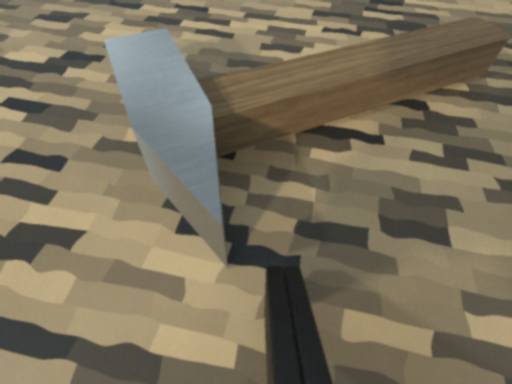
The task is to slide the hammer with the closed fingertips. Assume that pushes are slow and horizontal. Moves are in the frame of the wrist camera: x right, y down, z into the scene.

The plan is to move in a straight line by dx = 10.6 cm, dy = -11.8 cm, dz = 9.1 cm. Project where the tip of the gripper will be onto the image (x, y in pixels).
(441, 52)

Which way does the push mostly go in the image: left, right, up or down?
up

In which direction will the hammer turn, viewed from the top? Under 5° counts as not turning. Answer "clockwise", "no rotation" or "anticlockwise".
anticlockwise
